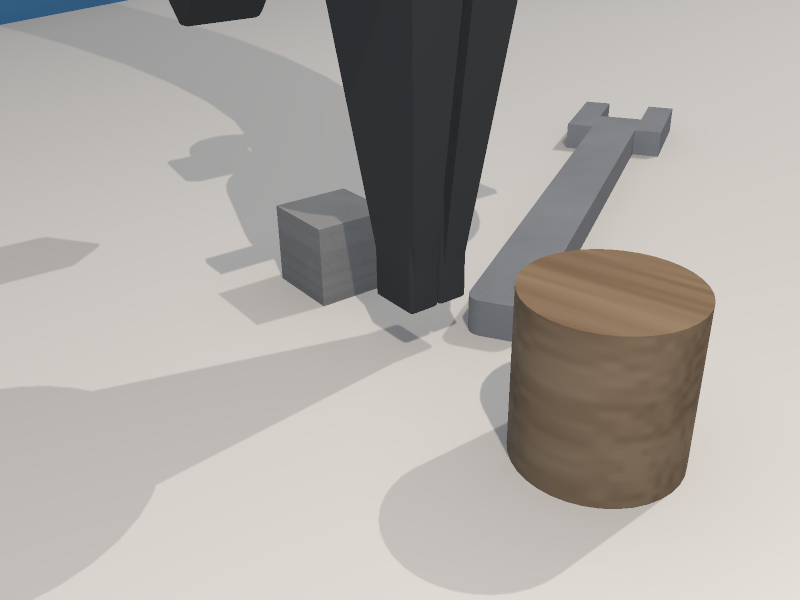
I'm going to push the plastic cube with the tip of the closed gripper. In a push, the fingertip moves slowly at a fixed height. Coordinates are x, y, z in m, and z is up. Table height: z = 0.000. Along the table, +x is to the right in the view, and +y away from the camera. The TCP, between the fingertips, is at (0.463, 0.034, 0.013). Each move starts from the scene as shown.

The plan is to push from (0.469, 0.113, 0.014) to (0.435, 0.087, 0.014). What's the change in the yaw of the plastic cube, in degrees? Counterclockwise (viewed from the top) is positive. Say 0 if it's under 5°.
18

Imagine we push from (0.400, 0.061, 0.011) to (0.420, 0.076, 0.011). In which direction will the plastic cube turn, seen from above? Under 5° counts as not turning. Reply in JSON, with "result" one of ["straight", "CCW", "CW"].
{"result": "CW"}

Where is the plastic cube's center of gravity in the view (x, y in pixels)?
(334, 245)

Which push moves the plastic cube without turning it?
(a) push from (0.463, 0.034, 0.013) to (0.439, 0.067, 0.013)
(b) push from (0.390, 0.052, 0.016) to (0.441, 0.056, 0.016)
(a)

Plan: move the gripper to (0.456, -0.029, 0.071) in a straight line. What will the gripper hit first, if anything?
Nothing

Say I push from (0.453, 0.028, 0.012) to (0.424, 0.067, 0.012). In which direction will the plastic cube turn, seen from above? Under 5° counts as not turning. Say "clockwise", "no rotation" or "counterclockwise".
clockwise

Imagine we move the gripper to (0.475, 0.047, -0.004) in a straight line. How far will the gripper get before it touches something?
About 0.004 m

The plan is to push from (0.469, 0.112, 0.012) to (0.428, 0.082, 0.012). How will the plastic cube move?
It slides, and turns counterclockwise by about 35° (seen from above).

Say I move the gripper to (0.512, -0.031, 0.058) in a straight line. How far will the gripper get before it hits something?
About 0.046 m

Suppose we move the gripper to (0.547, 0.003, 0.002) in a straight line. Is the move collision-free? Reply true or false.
false
